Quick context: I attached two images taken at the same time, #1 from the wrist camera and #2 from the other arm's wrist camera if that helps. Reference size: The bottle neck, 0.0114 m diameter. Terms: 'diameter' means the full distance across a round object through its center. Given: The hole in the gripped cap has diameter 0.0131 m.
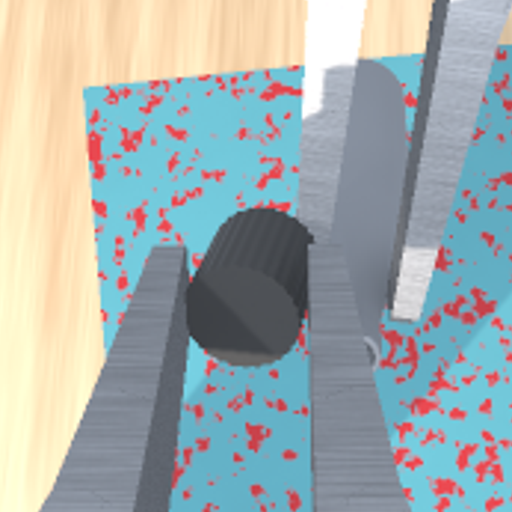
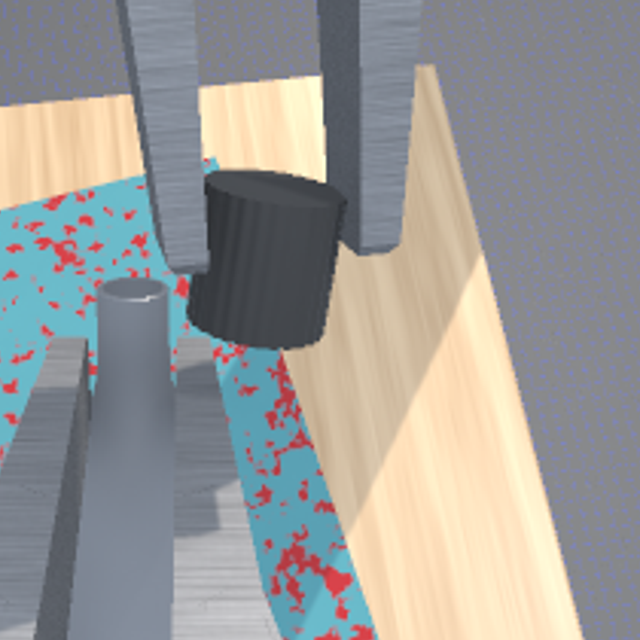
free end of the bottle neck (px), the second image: (132, 287)
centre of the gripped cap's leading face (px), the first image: (266, 255)
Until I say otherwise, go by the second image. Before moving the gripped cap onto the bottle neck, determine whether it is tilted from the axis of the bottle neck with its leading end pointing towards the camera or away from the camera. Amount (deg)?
away, 1.1 degrees
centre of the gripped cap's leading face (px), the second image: (254, 322)
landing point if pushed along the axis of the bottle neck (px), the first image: (267, 249)
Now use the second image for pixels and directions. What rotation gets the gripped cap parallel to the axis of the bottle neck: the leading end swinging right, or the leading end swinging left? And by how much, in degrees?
right, 7.1 degrees
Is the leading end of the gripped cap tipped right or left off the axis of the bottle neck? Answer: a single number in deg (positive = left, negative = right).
7.1
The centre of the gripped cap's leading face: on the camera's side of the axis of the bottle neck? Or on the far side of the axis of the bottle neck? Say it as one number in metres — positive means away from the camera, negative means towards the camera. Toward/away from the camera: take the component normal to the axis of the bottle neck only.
-0.021
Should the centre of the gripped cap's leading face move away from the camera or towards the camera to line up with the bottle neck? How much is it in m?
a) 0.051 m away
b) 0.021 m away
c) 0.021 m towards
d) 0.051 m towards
b
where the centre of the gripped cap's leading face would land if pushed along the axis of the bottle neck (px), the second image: (254, 335)
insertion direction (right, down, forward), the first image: [0.07, -0.49, 0.87]
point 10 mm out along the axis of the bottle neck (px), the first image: (348, 393)
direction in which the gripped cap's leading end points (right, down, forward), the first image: [0.19, -0.45, 0.87]
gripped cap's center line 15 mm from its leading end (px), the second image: (271, 216)
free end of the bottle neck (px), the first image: (350, 357)
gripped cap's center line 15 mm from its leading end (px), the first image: (246, 303)
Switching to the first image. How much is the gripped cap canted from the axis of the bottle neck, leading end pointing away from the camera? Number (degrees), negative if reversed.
1.5
